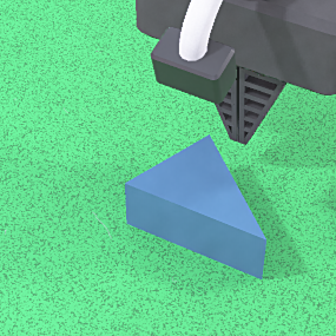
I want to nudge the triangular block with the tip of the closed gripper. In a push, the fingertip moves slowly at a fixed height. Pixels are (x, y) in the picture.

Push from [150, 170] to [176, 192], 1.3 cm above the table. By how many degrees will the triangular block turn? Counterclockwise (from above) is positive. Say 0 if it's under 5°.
0
